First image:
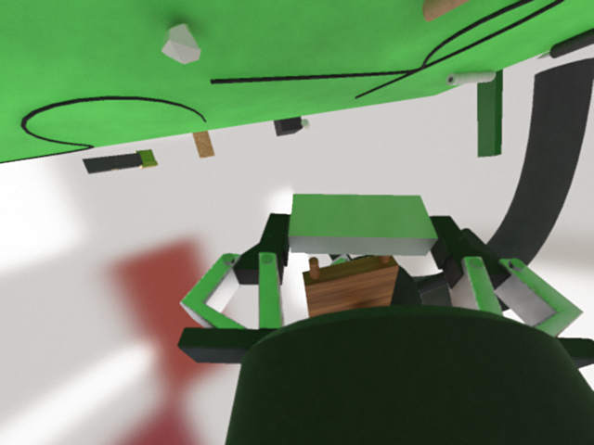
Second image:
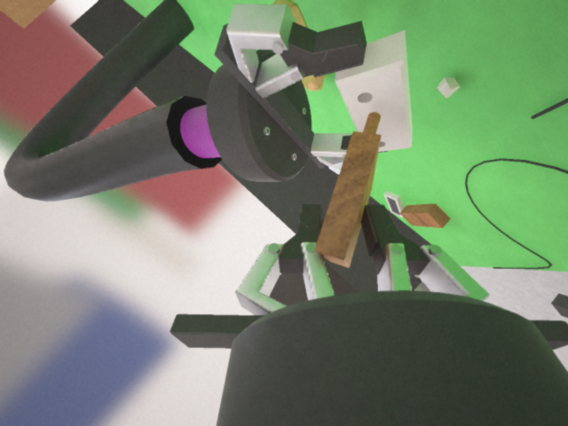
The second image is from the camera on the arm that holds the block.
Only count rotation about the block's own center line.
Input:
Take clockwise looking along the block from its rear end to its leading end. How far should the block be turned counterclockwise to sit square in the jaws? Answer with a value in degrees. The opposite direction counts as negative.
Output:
-14

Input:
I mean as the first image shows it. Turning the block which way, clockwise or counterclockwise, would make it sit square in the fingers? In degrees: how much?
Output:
counterclockwise, 14 degrees
